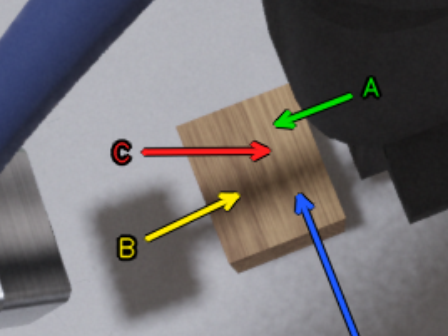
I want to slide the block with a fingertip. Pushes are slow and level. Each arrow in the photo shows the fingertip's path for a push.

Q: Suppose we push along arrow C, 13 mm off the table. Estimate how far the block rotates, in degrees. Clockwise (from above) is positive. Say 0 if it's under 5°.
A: 24
